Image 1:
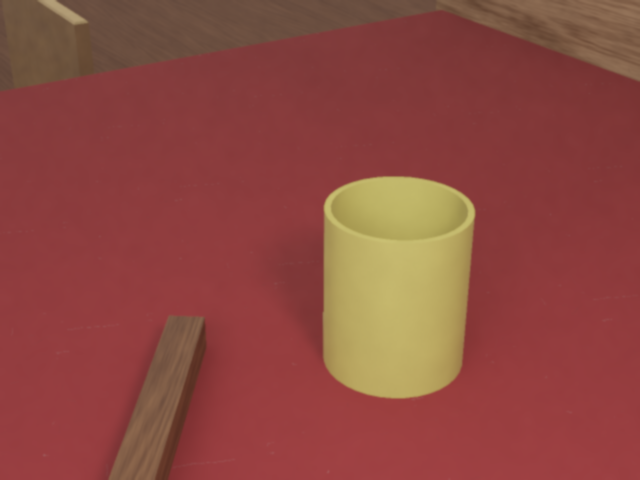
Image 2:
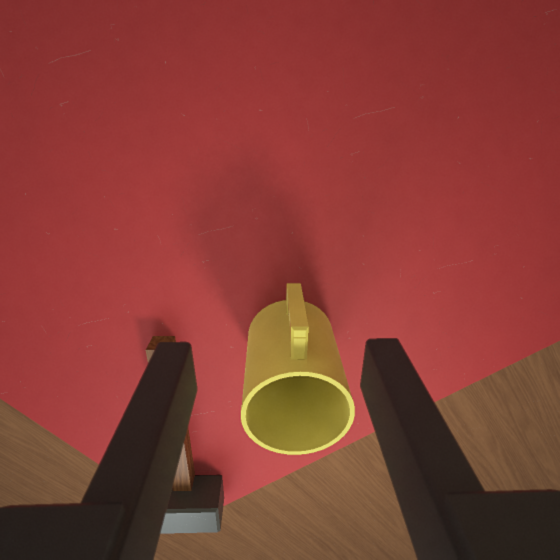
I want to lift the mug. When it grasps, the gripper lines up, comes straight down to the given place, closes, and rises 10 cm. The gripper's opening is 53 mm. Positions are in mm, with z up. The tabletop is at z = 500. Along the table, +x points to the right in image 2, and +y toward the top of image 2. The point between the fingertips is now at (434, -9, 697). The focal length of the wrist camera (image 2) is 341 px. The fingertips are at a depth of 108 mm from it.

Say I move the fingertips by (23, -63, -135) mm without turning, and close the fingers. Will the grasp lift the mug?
Yes
